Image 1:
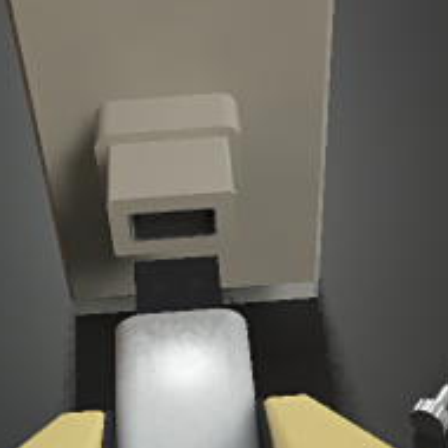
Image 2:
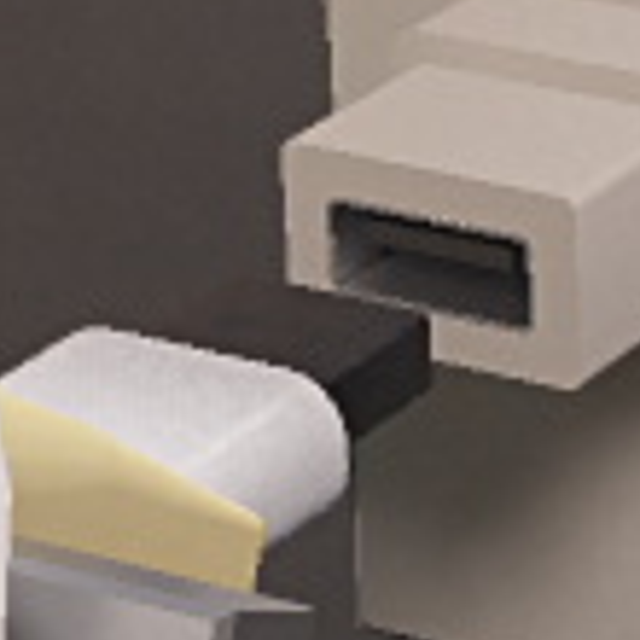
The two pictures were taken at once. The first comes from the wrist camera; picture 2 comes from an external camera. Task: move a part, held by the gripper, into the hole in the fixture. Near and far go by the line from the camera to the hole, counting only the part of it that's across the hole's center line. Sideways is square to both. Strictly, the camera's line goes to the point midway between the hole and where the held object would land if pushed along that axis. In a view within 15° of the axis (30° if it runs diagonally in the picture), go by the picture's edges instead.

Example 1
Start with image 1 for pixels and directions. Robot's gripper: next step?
It's lined up and straight, so slide it straight in.
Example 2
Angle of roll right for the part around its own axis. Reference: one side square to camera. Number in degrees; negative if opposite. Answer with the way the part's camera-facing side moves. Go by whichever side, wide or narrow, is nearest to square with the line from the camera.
-2
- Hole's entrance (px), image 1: (173,224)
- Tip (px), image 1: (177,268)
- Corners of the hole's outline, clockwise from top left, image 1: (129,214), (214,208), (215,233), (133,240)
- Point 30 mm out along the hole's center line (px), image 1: (180,378)
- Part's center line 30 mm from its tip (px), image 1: (187,436)
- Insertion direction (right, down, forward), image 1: [-0.05, -0.76, 0.65]
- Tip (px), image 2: (337,329)
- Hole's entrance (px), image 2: (430,264)
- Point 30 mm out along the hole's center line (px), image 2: (100,479)
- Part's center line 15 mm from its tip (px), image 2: (172,438)
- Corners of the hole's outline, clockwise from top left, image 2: (331,201), (527,242), (530,329), (336,286)
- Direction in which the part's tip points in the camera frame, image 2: [0.45, -0.35, 0.82]
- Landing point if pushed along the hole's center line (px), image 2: (434,266)
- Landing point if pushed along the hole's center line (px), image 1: (174,224)
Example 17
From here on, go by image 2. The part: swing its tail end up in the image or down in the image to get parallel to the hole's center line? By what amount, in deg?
0 degrees
